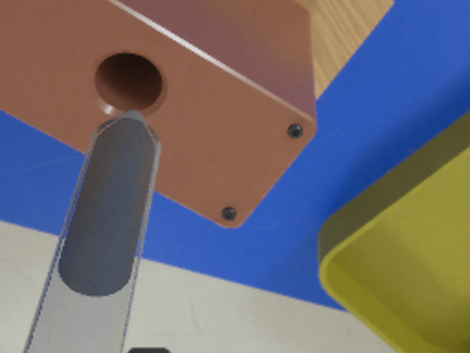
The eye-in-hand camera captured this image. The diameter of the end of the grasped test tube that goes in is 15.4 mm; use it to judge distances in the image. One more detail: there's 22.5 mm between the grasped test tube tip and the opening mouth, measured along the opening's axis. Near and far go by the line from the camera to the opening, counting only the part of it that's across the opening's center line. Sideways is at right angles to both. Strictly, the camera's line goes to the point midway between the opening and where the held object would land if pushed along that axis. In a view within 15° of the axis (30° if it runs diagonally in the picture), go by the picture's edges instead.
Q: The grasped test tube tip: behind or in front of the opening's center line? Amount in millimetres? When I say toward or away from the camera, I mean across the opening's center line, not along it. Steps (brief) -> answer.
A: Tip at [133, 116], opening at [127, 85]
Gap along the axis ≈ 22.5 mm
Pushed straight in, it lands at [145, 73]
Its miss has a component of 16.1 px toward the viewer
Scale that way ≈ 3.44 px/mm
Offset = 16.1 / 3.44 = 4.7 mm
Answer: in front, 4.7 mm
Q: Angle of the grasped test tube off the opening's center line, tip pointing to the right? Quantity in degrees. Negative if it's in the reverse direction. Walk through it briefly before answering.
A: Tip at [133, 116]
50 mm back along its center line: [100, 246]
If it were straight, that would be at [96, 246]
The difference has a component of 4.1 px to the right
At about 5.44 px/mm, that's 4.1 / 5.44 = 0.8 mm
Its rear end leans asin(0.8 / 50) = 1° that way, so its tip points to the left
Answer: -1
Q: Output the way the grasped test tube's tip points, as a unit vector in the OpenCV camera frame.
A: [-0.12, -0.47, 0.88]
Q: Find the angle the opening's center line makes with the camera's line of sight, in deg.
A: 29°
